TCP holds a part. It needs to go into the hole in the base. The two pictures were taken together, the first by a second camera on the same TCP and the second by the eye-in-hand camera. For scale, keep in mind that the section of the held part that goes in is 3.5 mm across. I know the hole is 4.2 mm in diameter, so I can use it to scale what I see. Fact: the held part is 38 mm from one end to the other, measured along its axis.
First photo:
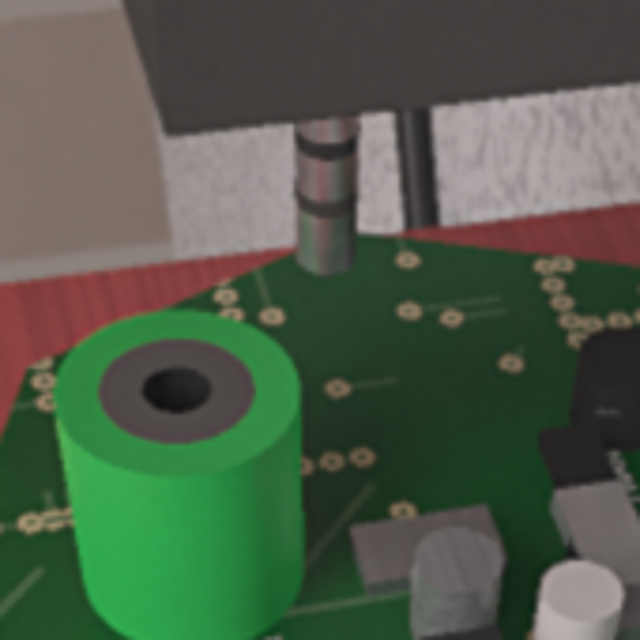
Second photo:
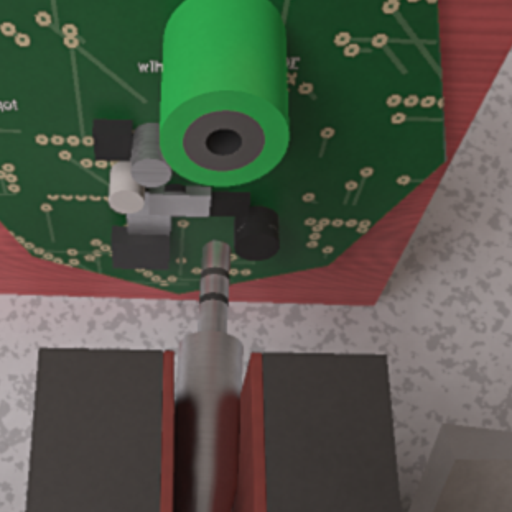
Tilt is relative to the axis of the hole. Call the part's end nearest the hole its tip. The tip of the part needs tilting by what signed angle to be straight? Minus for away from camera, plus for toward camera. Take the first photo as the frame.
+2°

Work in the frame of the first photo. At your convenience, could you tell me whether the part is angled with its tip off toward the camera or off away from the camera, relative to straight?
Away

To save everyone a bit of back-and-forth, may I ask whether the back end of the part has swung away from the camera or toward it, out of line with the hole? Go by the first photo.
Toward

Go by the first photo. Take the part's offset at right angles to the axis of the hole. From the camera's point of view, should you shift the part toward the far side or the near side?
The near side

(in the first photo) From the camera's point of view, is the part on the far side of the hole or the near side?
The far side

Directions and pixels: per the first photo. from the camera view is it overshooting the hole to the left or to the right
to the right

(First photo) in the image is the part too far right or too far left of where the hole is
too far right

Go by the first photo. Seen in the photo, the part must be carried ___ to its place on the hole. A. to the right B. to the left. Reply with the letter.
B
